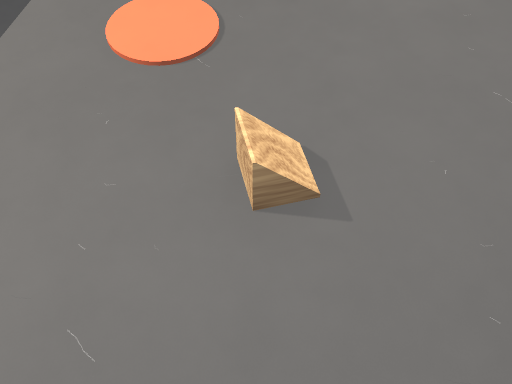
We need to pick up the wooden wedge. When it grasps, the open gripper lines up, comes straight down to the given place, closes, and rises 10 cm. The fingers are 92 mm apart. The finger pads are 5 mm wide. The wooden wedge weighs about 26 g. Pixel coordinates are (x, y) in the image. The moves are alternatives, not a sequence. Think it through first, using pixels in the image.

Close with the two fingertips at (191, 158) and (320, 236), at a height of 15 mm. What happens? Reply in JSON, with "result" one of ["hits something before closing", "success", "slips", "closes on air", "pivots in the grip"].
Way in: clear.
The fingers overlap it by 29 mm from their tips.
They meet a corner or a slope.
That's too steep for friction to hold.
Answer: {"result": "slips"}

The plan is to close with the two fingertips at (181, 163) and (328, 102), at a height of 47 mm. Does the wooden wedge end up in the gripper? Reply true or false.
Way in: clear.
Between the pads: nothing. They close 3 mm short of it.
Answer: false
